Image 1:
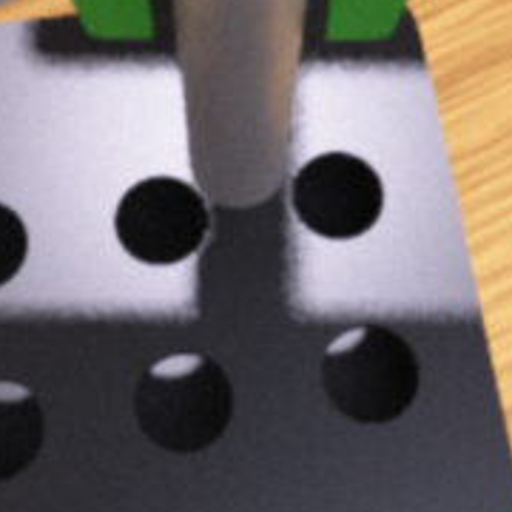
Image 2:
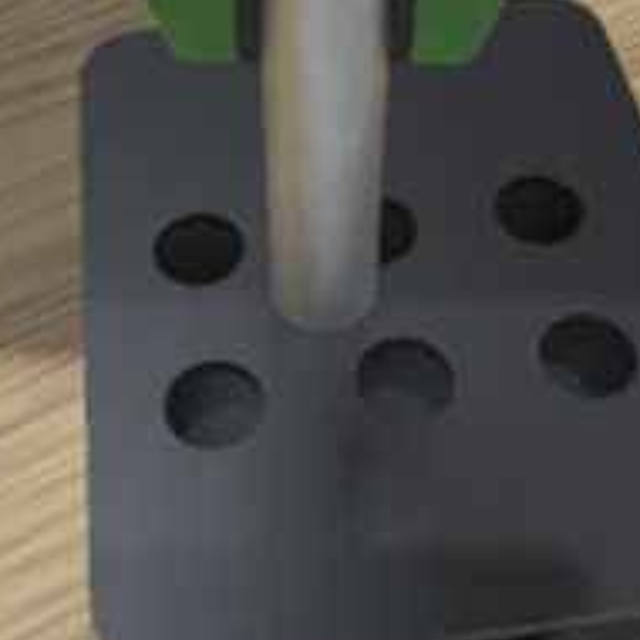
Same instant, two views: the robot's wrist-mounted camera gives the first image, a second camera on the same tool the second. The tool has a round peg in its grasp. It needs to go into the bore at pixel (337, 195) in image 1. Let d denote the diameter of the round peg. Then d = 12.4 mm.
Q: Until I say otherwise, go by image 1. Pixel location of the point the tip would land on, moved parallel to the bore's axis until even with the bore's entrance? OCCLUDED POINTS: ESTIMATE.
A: (237, 212)

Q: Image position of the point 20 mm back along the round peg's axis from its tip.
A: (238, 106)

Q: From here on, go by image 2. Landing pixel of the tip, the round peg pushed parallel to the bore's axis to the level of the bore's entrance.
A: (322, 386)

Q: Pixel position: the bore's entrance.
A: (214, 404)

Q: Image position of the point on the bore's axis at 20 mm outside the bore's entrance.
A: (204, 319)

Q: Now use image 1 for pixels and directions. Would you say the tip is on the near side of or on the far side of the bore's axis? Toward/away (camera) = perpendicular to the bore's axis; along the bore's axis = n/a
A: Near side

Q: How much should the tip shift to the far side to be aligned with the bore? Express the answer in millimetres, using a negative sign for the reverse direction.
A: +4.6

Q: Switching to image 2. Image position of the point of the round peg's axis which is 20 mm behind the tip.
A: (324, 188)

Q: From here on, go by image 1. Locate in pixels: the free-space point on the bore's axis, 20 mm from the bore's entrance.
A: (349, 149)

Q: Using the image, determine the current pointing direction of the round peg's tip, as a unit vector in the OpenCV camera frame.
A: [-0.01, 0.39, 0.92]

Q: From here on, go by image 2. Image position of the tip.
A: (323, 292)

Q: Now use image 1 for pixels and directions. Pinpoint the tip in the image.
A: (238, 163)

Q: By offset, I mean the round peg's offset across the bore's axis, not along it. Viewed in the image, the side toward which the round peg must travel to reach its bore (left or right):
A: Right

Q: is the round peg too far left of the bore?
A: yes

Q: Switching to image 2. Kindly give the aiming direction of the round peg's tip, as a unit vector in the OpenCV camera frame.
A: [-0.01, 0.68, 0.73]
